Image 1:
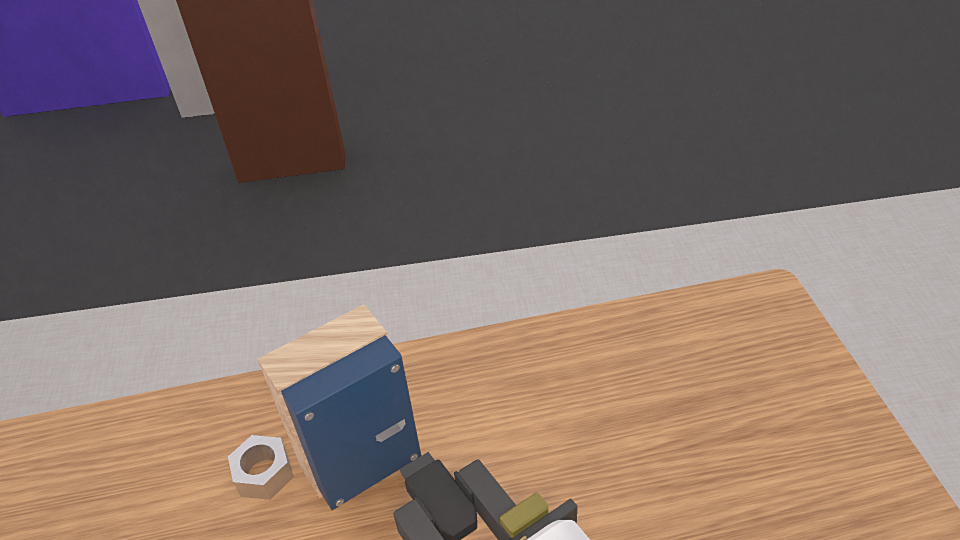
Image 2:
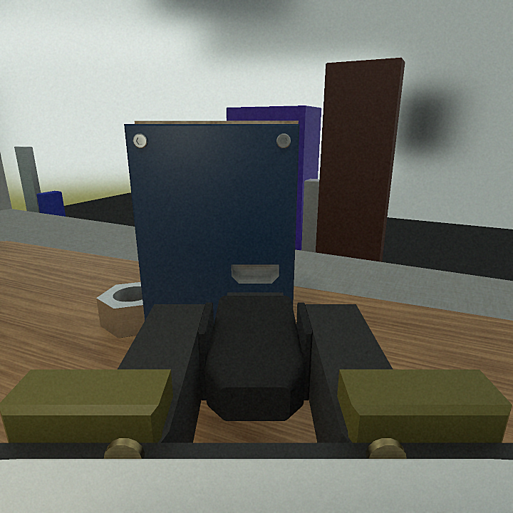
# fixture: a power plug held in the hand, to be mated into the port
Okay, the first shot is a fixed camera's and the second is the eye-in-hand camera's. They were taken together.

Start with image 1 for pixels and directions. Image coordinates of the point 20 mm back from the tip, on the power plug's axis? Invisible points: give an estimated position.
(434, 490)
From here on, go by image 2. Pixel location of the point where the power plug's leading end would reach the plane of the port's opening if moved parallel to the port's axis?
(255, 274)
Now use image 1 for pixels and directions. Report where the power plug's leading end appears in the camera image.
(414, 463)
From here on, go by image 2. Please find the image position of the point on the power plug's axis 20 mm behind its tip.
(255, 333)
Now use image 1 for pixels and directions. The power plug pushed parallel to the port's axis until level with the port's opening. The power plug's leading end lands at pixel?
(391, 431)
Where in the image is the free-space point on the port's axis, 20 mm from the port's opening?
(409, 456)
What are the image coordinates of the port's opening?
(391, 431)
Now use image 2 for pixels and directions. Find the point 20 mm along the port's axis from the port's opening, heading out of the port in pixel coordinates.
(255, 295)
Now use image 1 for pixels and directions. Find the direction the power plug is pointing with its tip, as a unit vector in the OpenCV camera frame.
[-0.57, -0.56, 0.61]
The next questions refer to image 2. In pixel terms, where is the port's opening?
(255, 274)
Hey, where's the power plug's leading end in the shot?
(255, 302)
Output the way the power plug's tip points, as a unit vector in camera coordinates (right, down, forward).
[0.00, -0.33, 0.94]
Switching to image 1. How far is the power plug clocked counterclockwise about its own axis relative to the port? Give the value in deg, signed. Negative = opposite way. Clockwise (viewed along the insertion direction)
0
